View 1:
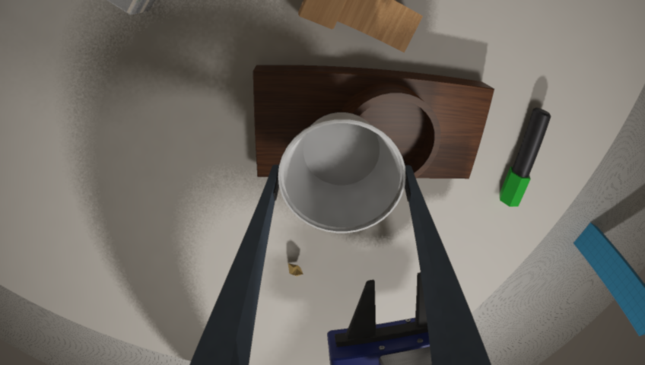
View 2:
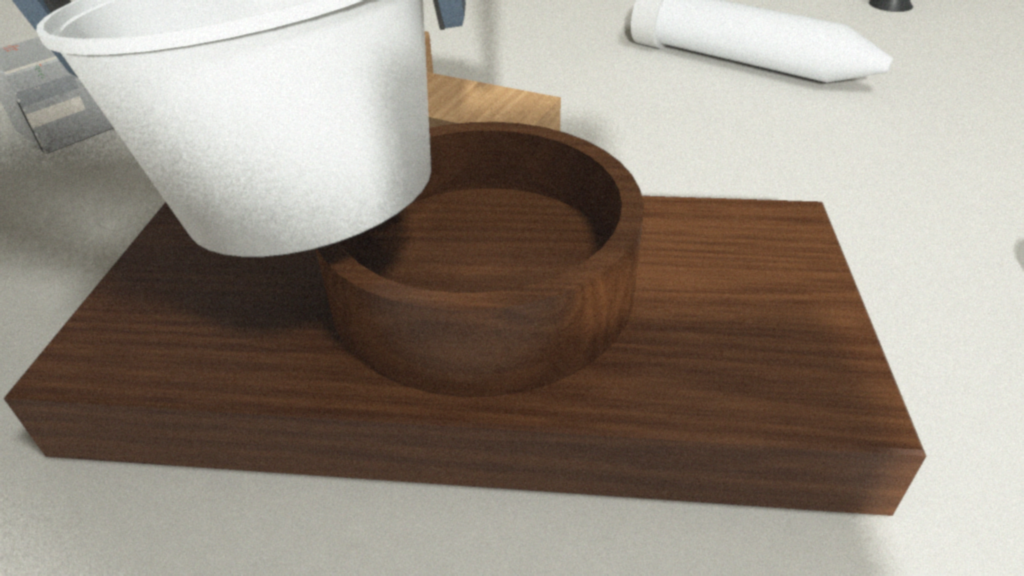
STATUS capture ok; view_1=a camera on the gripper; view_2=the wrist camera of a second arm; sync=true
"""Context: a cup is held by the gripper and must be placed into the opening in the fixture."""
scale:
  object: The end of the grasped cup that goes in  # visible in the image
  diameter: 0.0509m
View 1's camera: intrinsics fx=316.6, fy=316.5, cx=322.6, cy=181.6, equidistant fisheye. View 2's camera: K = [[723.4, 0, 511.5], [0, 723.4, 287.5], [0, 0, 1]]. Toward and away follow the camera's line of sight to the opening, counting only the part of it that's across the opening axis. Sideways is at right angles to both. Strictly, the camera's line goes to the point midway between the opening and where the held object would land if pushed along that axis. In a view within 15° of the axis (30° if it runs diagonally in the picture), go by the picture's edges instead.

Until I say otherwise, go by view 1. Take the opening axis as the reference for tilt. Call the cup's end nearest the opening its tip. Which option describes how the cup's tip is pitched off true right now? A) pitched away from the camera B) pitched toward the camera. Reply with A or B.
A

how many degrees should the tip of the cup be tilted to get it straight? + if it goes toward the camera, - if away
+7°

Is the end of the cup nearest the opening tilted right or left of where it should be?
right

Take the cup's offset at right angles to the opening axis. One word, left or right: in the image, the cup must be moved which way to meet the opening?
right

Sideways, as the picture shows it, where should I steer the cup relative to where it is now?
Further right
